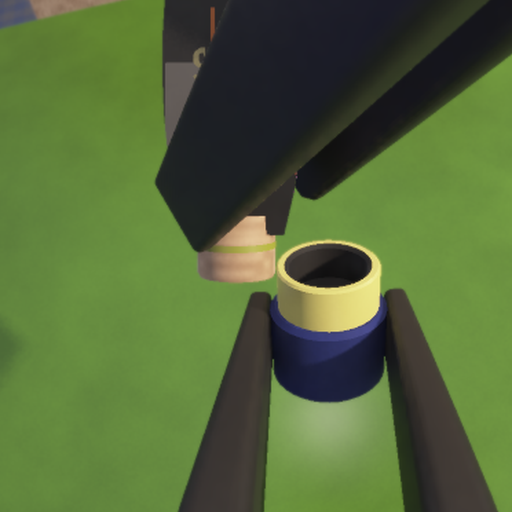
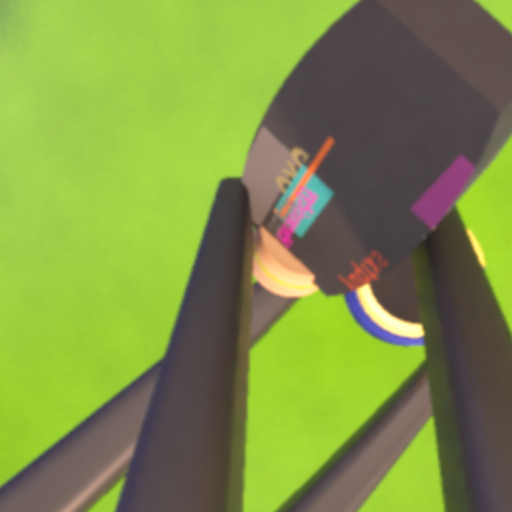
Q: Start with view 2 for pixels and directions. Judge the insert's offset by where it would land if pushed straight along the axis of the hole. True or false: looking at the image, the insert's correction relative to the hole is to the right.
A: True
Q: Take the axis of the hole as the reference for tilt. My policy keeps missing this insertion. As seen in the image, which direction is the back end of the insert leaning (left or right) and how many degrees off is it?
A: Right, 15 degrees
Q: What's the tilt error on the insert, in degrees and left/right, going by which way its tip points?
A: 15° left
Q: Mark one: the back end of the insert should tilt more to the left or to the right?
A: left
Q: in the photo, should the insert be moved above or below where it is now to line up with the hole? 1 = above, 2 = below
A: 2
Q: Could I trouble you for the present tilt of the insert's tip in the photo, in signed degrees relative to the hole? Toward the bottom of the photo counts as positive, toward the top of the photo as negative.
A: +13°
